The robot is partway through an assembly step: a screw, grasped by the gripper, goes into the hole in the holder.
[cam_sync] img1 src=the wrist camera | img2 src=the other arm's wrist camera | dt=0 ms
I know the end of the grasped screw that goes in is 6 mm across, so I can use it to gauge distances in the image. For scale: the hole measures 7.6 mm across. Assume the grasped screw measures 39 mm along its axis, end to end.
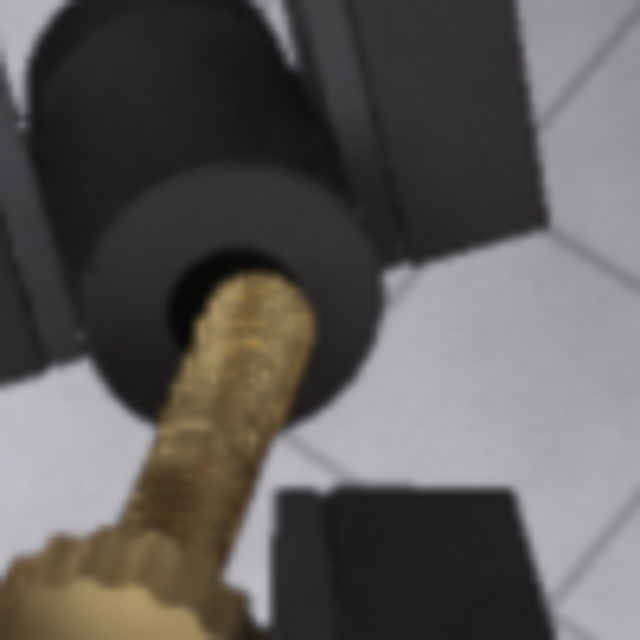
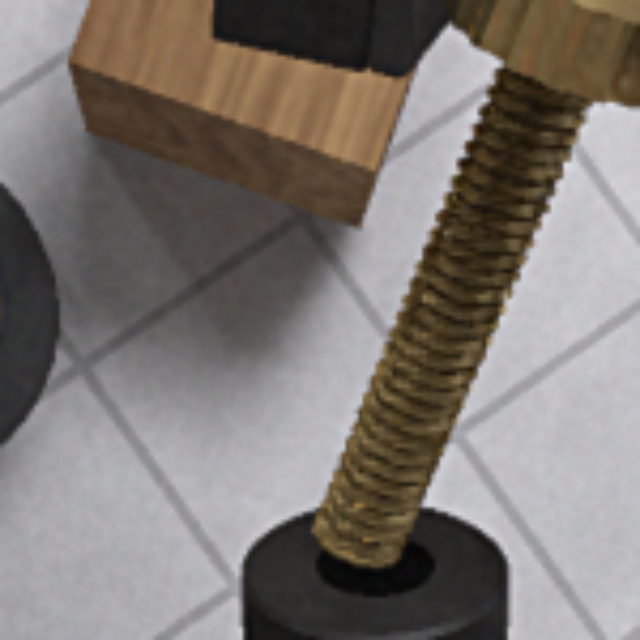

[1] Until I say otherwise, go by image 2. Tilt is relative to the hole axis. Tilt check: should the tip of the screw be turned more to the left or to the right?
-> right
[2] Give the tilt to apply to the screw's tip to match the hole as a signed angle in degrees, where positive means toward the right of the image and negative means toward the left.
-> +19°
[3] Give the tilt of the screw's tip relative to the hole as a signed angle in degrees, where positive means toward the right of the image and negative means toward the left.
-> -19°
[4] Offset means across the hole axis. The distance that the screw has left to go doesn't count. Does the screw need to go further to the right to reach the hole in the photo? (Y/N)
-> Y
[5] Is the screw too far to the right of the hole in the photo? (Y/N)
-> N
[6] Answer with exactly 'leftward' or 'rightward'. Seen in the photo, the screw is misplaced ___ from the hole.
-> leftward
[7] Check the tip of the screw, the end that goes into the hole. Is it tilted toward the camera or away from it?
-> Away from it
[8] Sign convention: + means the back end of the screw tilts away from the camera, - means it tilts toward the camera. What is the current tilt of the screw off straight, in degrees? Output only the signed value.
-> -2
